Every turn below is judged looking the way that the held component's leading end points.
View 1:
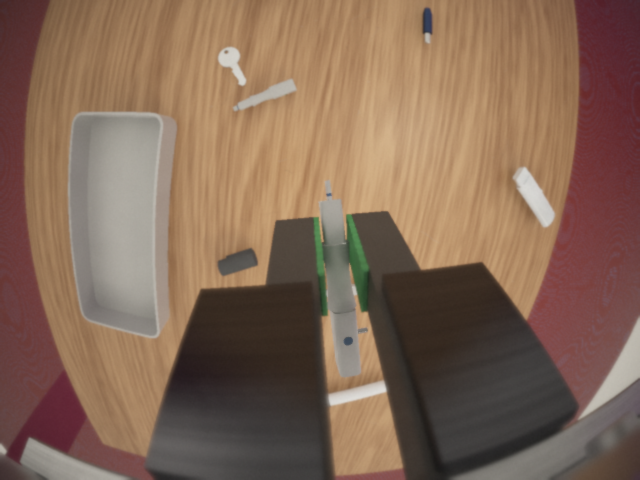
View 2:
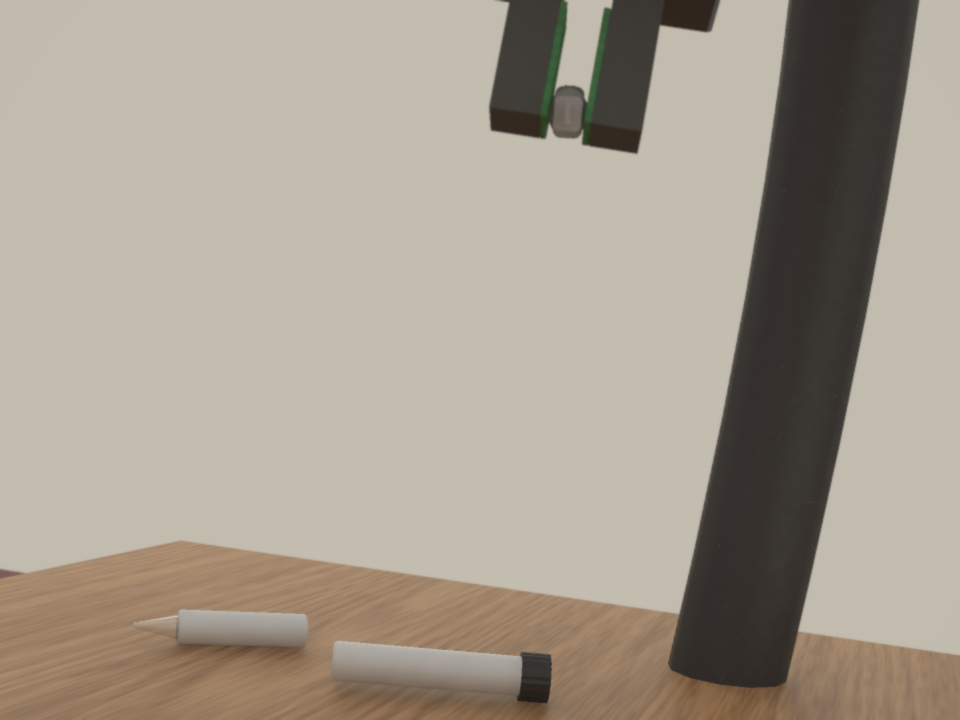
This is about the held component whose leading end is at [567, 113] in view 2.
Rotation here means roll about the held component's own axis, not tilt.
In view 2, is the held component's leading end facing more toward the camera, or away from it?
Toward
